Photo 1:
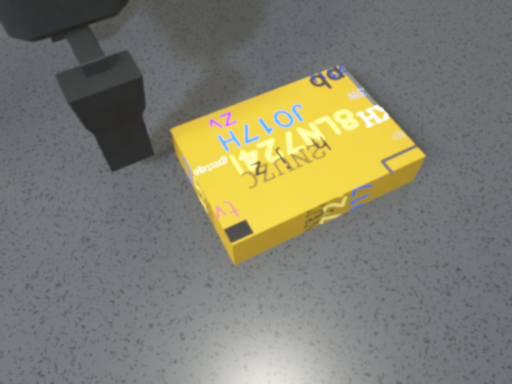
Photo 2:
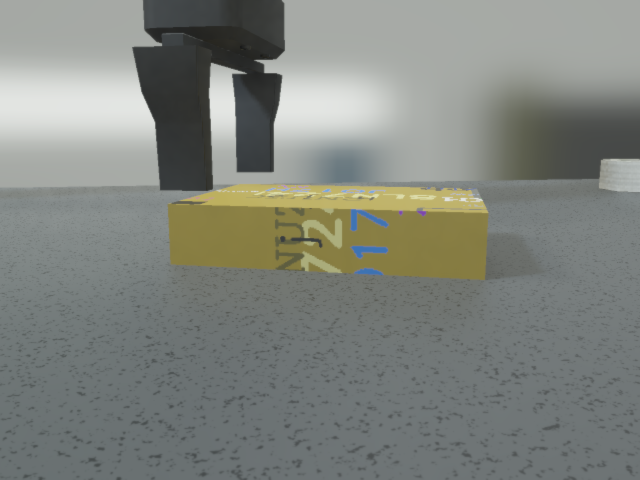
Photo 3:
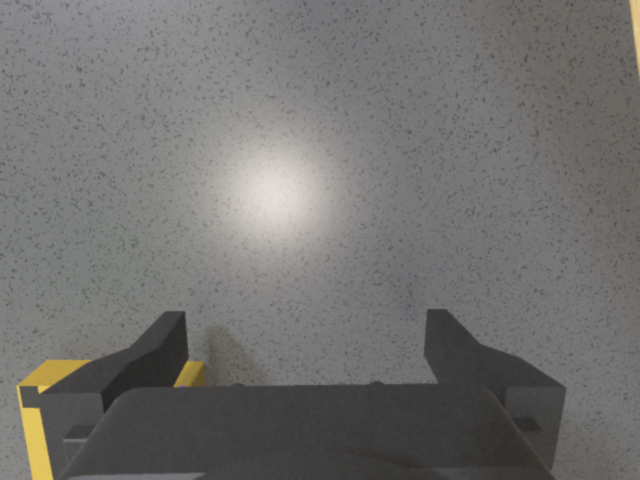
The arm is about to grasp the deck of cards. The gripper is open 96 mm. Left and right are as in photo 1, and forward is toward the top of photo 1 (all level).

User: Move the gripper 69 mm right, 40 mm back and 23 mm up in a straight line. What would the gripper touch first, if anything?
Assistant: Nothing
